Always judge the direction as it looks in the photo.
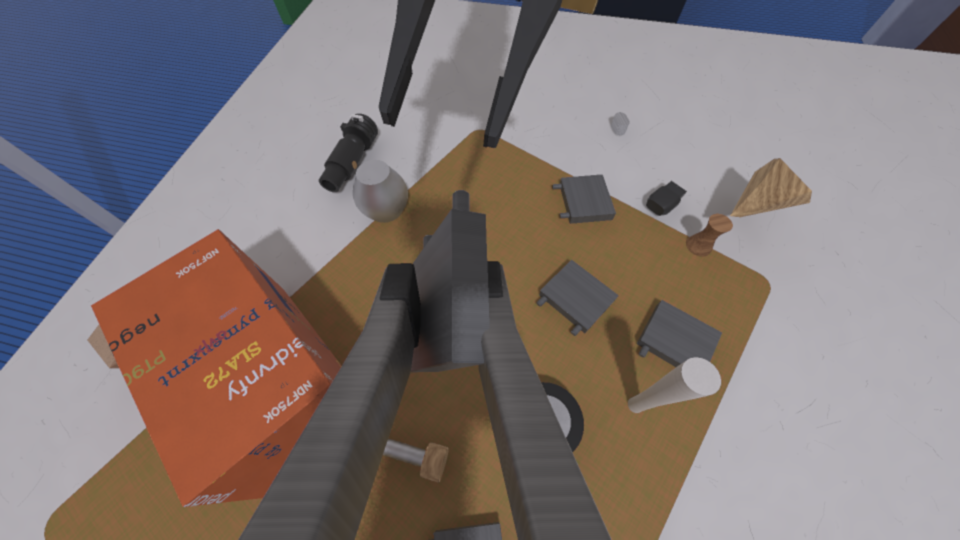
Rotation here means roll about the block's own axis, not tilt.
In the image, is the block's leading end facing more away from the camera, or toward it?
Away
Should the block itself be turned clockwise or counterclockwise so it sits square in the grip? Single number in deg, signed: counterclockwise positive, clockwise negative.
22
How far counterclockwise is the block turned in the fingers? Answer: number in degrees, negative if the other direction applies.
-22
